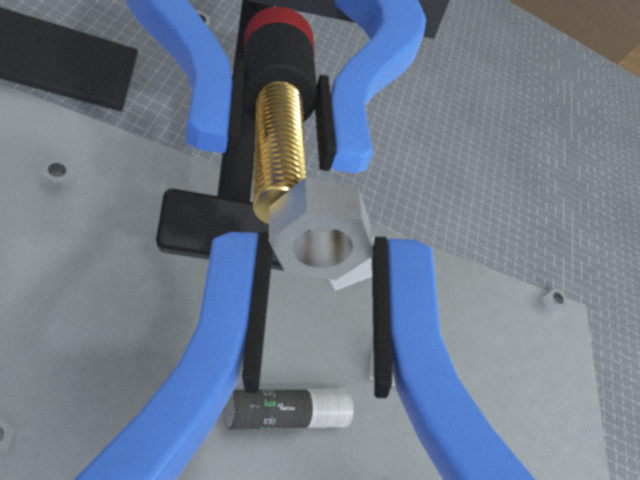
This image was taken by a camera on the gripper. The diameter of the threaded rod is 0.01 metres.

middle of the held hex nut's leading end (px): [320, 212]
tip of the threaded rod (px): [280, 208]
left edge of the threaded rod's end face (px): [253, 209]
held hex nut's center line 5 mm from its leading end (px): [321, 233]
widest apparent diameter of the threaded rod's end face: 53 px
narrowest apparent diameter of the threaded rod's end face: 38 px
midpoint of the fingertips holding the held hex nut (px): [322, 242]
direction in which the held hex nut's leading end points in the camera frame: [-0.04, -0.74, 0.67]
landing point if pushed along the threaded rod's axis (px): [320, 209]
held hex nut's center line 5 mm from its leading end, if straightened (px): [321, 232]
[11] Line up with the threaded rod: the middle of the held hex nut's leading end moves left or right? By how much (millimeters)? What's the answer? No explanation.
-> left, 7.2 mm
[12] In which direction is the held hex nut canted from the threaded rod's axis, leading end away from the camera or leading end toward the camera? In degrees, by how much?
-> toward, 1°
